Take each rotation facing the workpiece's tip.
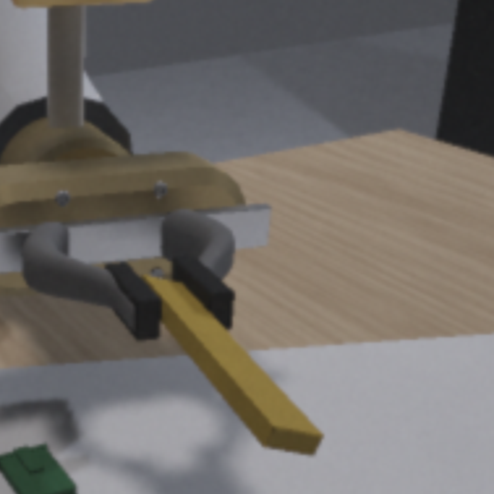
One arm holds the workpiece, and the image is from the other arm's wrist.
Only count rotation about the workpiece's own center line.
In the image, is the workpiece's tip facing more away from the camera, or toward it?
toward
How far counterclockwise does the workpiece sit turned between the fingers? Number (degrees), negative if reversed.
-18.9
